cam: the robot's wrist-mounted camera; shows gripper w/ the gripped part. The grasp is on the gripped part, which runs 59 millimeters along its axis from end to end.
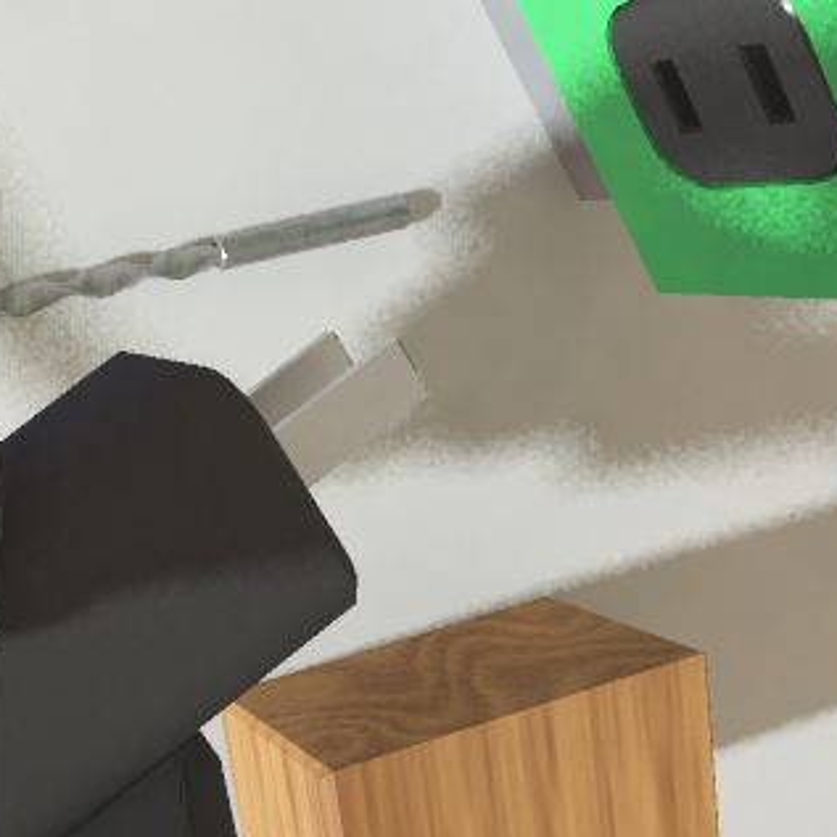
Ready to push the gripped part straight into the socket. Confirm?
Yes. It's lined up and straight, so guide it straight in.
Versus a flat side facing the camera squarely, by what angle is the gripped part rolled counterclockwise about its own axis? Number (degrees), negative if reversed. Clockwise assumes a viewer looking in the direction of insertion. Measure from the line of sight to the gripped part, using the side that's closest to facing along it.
-20
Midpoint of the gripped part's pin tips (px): (378, 359)
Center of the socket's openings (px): (719, 90)
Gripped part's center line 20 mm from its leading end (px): (215, 486)
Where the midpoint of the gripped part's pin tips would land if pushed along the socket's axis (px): (719, 92)
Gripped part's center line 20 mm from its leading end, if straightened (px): (215, 486)
